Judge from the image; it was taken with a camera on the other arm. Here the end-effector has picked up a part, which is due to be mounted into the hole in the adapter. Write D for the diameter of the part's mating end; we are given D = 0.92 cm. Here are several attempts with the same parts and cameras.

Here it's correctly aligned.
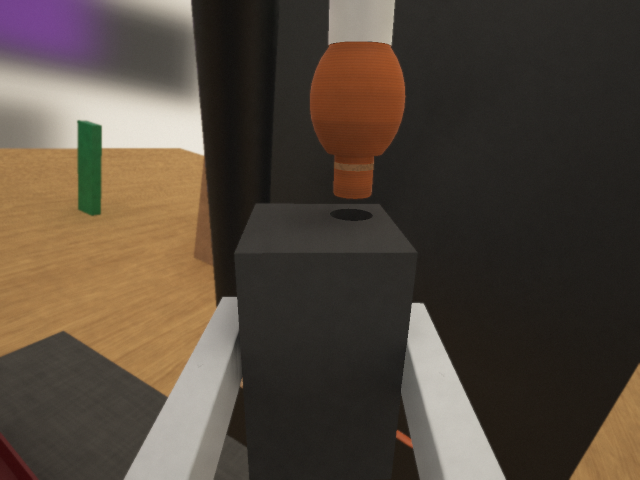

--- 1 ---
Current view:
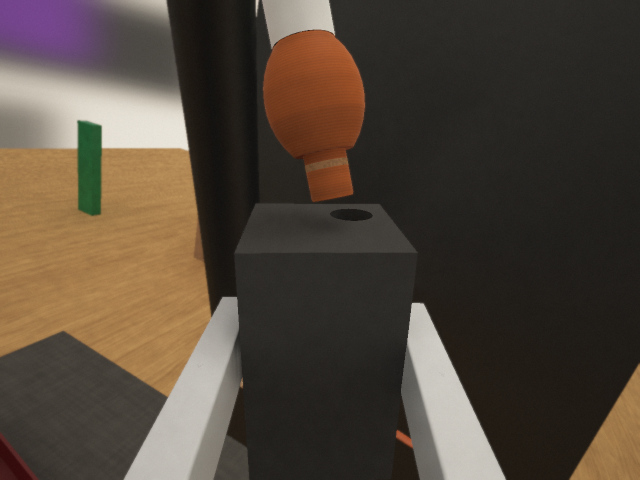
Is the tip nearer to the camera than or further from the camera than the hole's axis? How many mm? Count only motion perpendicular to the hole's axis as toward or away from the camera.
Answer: nearer, 9 mm

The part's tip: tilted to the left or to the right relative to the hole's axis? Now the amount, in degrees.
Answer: right, 13 degrees

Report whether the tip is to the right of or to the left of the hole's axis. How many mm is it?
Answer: left, 4 mm

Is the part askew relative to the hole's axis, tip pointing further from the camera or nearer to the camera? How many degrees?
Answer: nearer, 12 degrees

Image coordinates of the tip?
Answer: [332, 198]

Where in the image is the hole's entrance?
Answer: [351, 214]

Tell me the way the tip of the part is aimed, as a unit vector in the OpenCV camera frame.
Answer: [0.19, 0.97, 0.13]

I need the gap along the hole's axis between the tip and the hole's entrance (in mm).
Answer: 6 mm

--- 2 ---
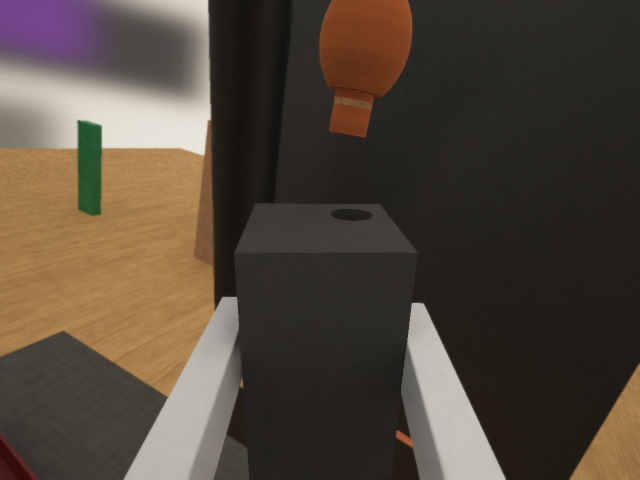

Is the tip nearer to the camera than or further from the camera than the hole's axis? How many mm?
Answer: further, 7 mm

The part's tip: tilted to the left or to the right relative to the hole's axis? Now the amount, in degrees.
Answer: left, 9 degrees

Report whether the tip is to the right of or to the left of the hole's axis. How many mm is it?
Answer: left, 2 mm

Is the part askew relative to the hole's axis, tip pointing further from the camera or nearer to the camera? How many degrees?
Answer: nearer, 4 degrees

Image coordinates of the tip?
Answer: [347, 134]

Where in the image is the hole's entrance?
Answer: [351, 214]

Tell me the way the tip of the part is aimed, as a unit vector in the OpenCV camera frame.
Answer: [-0.18, 0.94, 0.28]

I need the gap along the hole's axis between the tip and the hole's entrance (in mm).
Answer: 18 mm

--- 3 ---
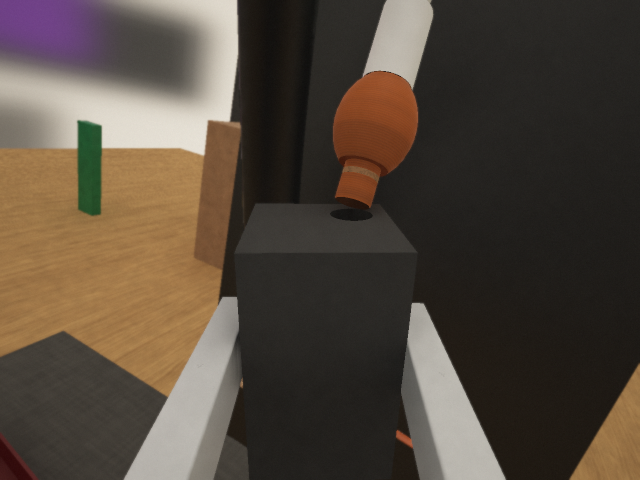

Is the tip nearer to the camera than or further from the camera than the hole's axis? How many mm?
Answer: further, 2 mm

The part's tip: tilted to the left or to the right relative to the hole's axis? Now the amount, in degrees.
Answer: left, 13 degrees

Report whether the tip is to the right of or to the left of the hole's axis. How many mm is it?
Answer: 0 mm

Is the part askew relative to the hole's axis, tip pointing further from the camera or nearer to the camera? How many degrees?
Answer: nearer, 29 degrees

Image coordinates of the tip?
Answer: [352, 203]

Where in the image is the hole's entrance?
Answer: [351, 214]

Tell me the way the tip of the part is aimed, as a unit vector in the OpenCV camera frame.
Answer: [-0.28, 0.95, -0.12]

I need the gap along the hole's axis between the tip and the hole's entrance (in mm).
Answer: 2 mm

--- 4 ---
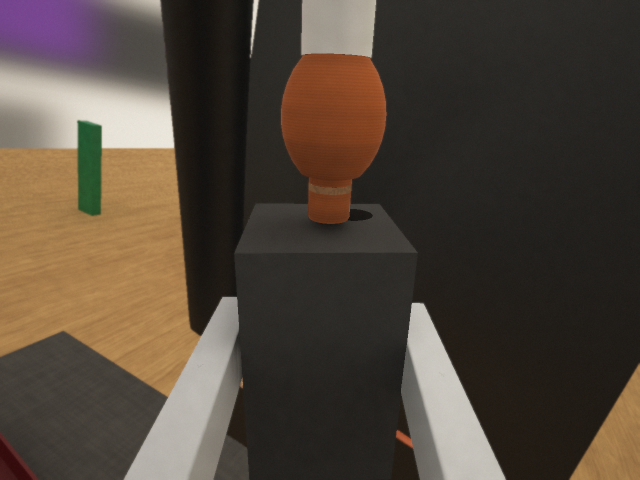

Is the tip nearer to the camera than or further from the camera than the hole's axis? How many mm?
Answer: nearer, 9 mm

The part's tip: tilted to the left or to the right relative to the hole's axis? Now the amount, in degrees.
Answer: left, 1 degree

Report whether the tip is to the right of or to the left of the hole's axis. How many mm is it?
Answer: left, 5 mm

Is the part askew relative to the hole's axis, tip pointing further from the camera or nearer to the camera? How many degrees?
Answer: further, 2 degrees

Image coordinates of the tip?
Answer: [328, 217]

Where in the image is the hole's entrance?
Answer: [351, 214]

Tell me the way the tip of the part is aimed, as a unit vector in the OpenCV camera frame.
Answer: [-0.04, 0.93, 0.37]

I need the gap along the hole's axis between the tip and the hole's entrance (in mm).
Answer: 2 mm

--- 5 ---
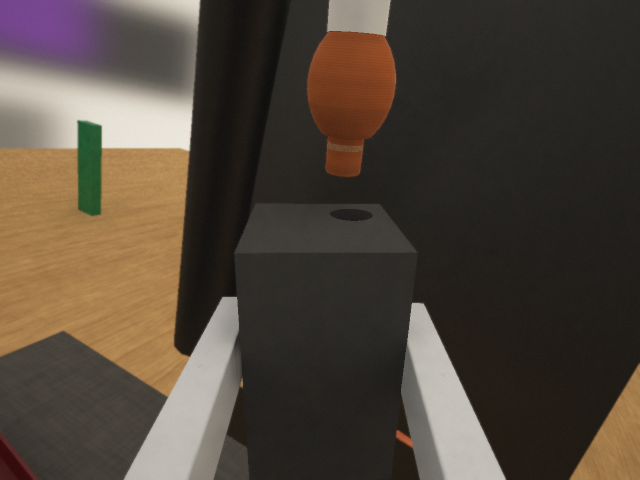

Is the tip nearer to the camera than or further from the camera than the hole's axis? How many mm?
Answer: further, 10 mm

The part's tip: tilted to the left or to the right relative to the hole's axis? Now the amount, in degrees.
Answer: left, 3 degrees

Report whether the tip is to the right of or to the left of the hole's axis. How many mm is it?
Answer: left, 3 mm

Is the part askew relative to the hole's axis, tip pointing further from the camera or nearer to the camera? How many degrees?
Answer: further, 6 degrees

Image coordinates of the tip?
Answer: [342, 171]

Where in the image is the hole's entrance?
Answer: [351, 214]

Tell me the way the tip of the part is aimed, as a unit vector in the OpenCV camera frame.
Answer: [-0.07, 0.89, 0.44]

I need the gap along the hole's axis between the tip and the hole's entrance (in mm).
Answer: 9 mm

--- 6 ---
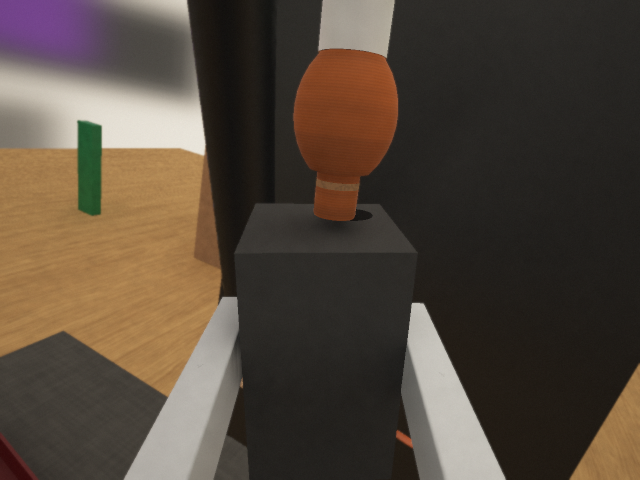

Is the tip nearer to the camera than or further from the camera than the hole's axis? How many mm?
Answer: nearer, 10 mm

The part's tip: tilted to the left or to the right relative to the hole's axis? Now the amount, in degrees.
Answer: left, 4 degrees

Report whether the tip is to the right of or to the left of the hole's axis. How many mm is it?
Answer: left, 4 mm

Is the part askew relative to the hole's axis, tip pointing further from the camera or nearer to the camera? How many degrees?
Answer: nearer, 3 degrees

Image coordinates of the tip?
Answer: [333, 215]

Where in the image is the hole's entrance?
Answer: [351, 214]

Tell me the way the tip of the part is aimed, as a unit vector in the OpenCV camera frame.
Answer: [-0.10, 0.95, 0.30]

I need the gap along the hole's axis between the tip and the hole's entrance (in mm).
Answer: 2 mm

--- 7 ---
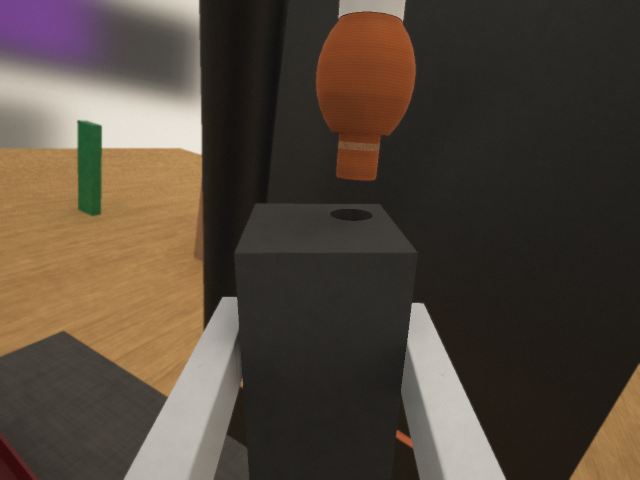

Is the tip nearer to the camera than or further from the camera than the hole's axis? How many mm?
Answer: nearer, 3 mm

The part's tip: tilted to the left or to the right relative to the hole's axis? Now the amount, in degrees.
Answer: left, 2 degrees

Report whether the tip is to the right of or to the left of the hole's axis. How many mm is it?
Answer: right, 1 mm

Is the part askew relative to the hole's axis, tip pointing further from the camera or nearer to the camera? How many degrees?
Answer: nearer, 5 degrees

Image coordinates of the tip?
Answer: [355, 177]

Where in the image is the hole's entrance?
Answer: [351, 214]

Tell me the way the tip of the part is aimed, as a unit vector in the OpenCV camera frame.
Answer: [-0.07, 0.96, 0.27]

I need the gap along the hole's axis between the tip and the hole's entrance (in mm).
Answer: 10 mm
